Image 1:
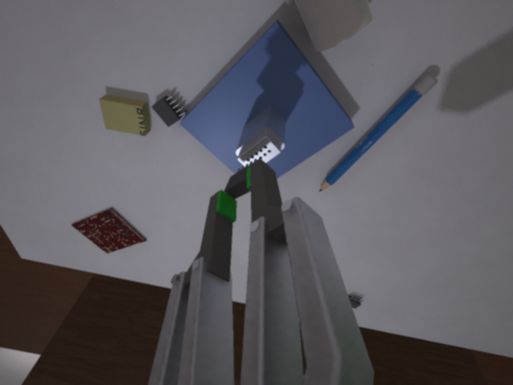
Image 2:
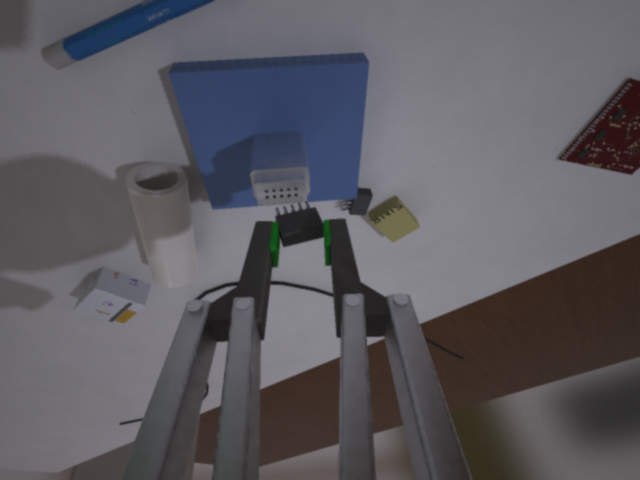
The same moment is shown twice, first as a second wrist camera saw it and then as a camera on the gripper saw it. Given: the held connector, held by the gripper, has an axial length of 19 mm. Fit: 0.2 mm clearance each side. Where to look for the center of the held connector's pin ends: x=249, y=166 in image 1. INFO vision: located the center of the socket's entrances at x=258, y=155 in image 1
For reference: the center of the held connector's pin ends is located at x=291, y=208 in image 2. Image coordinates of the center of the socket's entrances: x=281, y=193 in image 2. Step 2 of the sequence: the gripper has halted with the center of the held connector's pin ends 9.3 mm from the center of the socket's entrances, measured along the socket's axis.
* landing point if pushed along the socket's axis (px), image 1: x=251, y=157
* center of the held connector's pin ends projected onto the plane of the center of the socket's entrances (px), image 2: x=290, y=195
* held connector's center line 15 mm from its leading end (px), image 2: x=300, y=229
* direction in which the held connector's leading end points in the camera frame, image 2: [-0.31, -0.69, 0.65]
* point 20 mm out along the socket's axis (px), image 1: x=255, y=175

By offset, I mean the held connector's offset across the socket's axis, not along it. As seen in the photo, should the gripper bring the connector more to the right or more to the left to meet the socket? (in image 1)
It should bring it more to the right.

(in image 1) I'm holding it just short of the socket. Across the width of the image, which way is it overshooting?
To the left.

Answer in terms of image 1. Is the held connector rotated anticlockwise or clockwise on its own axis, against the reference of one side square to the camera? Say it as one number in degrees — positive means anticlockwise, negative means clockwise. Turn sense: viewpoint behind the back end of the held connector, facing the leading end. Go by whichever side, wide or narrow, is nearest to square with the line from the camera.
-28

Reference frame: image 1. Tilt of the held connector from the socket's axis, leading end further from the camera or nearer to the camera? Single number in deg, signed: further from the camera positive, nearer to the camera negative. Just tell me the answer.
-10

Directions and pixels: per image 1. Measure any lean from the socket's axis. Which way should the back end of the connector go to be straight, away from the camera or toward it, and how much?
Toward the camera, 10 degrees.
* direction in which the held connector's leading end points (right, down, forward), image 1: [0.26, -0.72, 0.65]
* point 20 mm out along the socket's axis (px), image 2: x=282, y=222

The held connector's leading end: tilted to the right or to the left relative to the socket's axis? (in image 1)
right

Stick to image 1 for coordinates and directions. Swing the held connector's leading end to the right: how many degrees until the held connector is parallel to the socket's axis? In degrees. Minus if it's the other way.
-7
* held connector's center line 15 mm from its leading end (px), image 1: x=242, y=184

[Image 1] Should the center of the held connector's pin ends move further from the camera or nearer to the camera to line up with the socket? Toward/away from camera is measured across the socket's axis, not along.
nearer

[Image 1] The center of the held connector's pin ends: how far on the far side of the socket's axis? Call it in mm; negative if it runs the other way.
2
